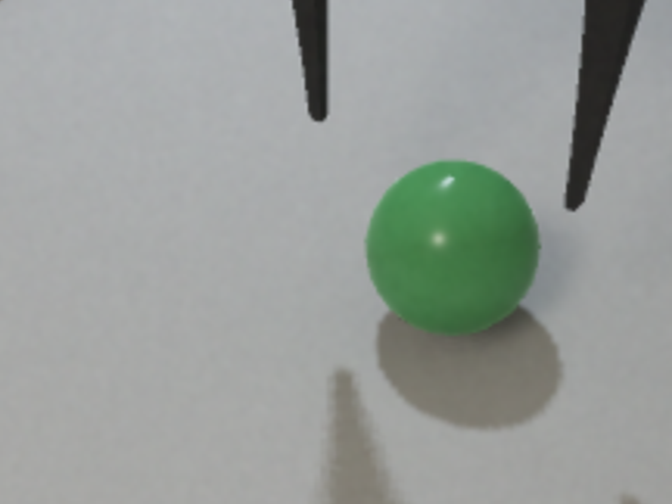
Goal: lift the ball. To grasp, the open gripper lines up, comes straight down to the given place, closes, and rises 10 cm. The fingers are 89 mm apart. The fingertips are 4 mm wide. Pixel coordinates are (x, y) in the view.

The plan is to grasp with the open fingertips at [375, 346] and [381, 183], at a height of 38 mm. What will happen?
A finger catches its edge, and pushes it aside.
